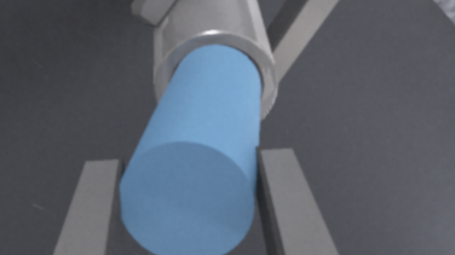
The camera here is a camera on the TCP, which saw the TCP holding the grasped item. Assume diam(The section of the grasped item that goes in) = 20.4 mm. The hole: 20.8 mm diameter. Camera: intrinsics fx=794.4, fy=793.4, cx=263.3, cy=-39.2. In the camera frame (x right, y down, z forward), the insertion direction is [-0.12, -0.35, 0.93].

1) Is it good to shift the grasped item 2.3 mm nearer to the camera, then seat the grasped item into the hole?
Not yet. That move goes the wrong way. Tilt the grasped item's back end 9.3 degrees to the right and 6.6 degrees further from the camera, pivoting on its leading end. Shift the grasped item 2.3 mm further from the camera. Then slide it straight in.
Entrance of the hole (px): (216, 87)
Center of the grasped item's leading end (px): (217, 85)
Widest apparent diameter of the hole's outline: 96 px
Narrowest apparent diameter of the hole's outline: 84 px
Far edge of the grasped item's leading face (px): (221, 125)
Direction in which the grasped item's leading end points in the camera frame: [0.05, -0.26, 0.96]
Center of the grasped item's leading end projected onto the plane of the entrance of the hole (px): (216, 78)
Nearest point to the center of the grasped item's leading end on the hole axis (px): (217, 95)
